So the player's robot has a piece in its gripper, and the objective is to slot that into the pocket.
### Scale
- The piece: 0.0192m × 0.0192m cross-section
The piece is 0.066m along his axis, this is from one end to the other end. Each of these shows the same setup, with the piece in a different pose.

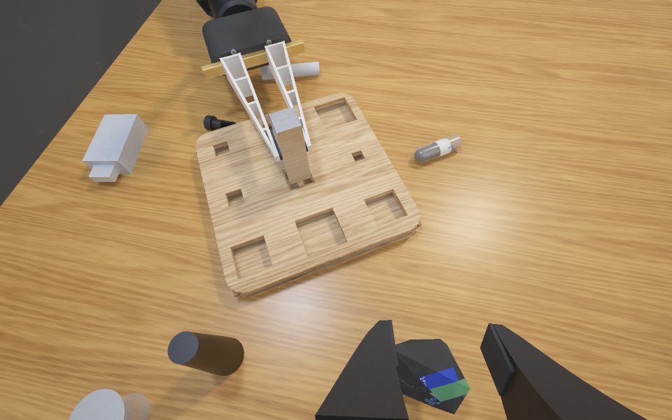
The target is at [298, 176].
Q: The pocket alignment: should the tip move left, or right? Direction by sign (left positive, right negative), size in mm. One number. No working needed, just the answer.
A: 0.0
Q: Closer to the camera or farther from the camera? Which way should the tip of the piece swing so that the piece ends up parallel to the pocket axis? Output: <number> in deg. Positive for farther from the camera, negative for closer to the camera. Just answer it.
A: 0
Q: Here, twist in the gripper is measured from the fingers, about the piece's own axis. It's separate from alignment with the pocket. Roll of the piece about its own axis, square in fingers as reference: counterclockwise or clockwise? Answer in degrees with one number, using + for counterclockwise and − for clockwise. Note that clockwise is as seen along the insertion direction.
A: 0
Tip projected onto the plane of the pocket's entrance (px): [298, 176]

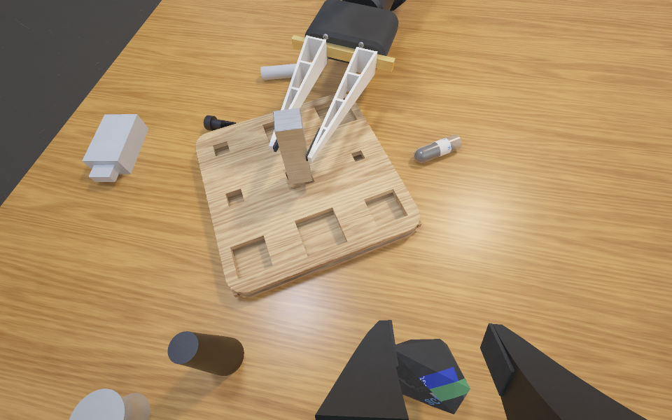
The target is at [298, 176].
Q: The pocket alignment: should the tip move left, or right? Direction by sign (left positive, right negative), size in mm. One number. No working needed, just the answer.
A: 1.9
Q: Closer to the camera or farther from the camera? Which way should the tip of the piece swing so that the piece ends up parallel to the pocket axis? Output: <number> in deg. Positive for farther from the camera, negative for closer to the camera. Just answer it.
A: 0
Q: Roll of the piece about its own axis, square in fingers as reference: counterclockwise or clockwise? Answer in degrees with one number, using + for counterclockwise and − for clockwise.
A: 28
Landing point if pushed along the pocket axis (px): [301, 180]

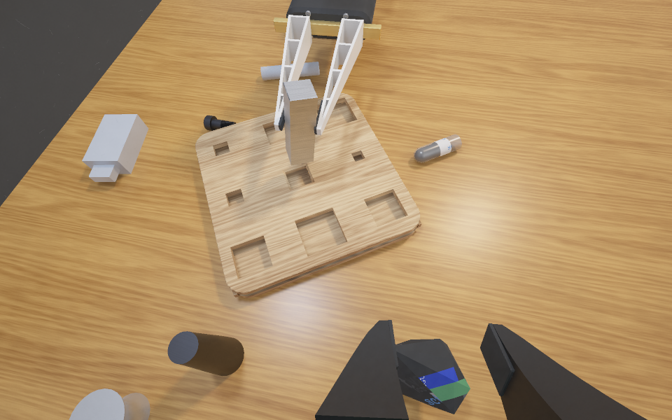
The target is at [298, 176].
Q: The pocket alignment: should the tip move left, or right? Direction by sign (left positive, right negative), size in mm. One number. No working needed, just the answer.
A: 5.0
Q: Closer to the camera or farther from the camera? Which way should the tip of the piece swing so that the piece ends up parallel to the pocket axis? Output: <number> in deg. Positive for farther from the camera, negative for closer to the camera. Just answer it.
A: 1
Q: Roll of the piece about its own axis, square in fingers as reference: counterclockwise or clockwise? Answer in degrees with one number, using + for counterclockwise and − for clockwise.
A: 28
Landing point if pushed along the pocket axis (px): [303, 171]

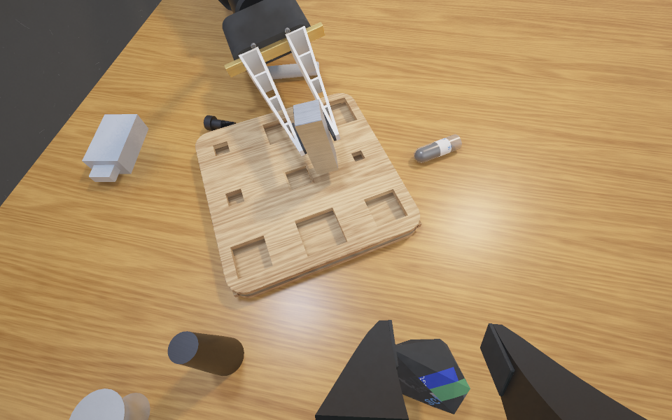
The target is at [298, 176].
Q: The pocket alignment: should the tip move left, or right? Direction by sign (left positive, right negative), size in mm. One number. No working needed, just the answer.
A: 26.8
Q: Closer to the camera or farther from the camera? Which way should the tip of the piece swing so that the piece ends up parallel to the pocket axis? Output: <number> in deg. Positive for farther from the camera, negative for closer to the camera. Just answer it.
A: -2
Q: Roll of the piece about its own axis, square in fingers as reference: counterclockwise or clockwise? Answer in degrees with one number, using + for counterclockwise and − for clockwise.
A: -14
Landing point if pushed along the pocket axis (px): [327, 171]
